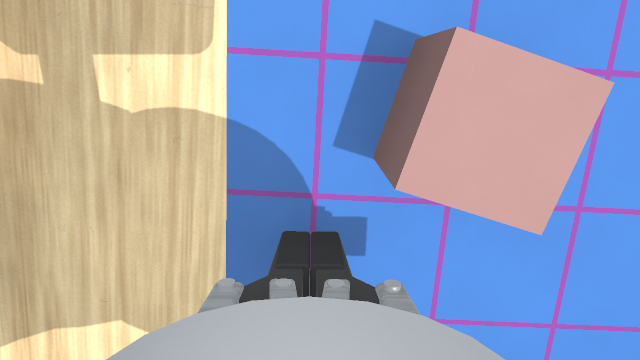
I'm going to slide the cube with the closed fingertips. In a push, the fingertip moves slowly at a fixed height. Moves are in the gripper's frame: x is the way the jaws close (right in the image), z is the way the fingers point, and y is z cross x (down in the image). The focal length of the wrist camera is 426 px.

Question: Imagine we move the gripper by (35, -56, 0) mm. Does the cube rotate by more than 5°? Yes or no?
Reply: Yes
